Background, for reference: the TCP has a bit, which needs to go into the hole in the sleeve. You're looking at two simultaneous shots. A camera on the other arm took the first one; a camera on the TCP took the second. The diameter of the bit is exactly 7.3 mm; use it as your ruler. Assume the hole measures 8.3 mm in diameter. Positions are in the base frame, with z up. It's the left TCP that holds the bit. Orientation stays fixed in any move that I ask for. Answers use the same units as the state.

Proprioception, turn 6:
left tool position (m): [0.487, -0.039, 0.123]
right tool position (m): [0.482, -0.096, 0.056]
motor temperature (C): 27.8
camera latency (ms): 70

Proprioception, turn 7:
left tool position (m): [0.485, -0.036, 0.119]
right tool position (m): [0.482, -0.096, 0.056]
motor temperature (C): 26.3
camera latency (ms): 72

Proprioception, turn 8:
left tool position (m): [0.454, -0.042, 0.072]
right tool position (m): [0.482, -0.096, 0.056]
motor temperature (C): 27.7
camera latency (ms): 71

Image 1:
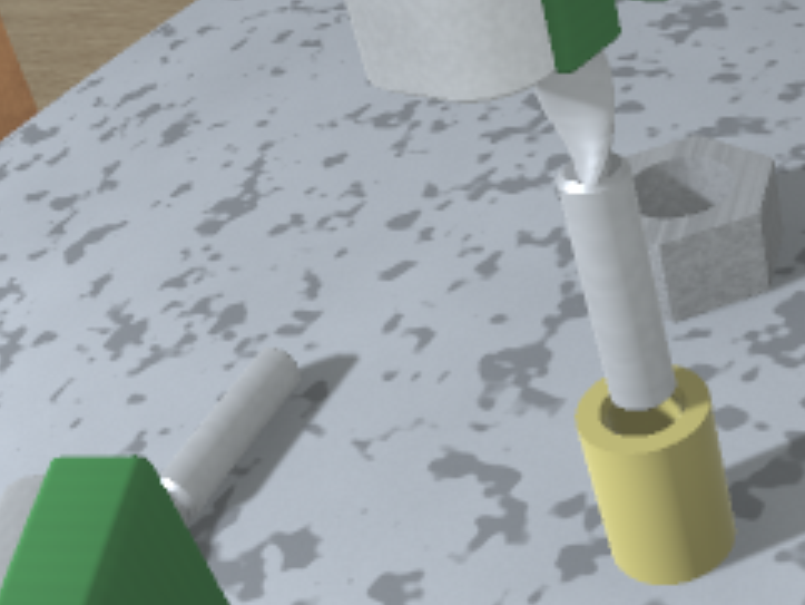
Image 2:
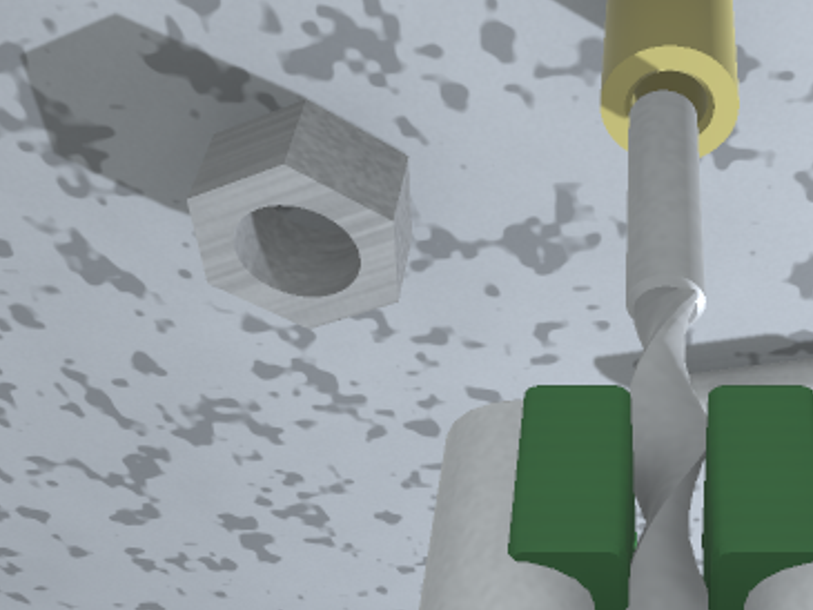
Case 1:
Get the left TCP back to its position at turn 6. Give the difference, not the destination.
[0.033, 0.003, 0.051]
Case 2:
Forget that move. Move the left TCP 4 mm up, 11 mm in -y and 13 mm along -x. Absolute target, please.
[0.441, -0.053, 0.076]
